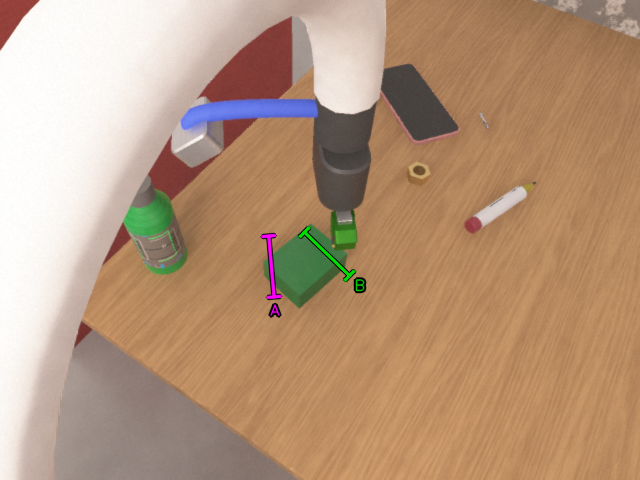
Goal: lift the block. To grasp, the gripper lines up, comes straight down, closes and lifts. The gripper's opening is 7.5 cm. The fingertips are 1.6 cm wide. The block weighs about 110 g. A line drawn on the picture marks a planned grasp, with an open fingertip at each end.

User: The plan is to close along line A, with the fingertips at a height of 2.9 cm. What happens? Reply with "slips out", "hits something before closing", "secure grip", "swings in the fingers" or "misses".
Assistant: slips out
